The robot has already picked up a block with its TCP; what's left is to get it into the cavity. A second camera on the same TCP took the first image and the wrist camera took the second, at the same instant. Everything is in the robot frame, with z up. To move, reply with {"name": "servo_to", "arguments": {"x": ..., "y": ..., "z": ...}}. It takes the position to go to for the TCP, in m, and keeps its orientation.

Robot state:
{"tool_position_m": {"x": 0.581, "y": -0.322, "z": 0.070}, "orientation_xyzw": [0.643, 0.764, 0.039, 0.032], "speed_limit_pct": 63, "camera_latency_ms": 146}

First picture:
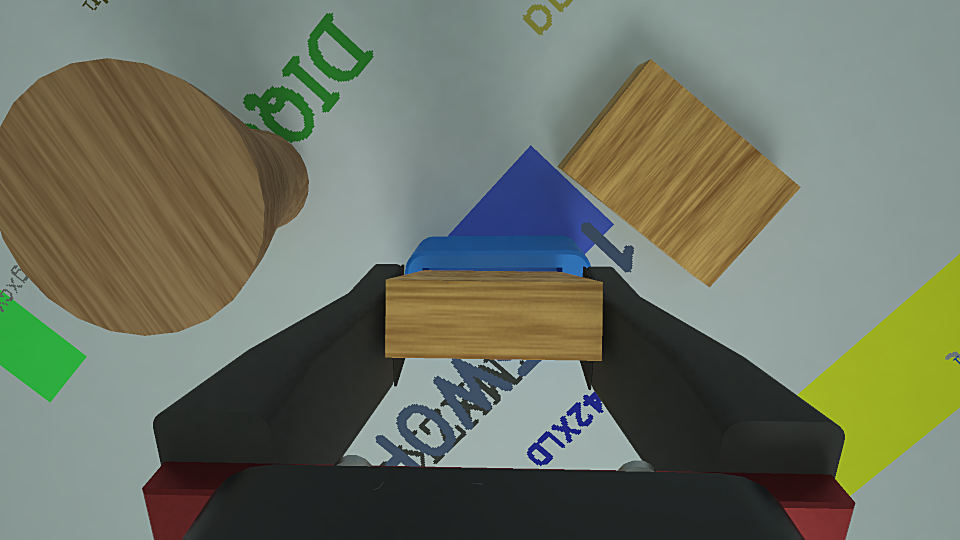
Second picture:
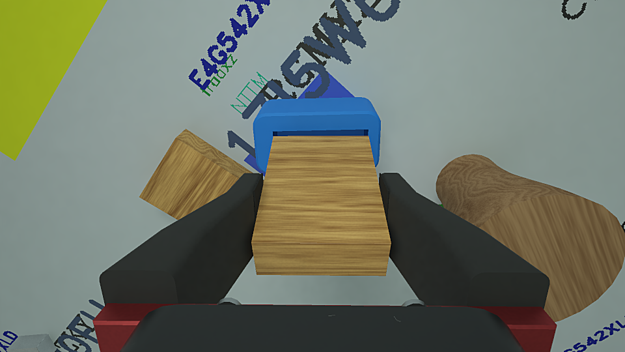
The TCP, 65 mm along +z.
{"name": "servo_to", "arguments": {"x": 0.581, "y": -0.322, "z": 0.135}}
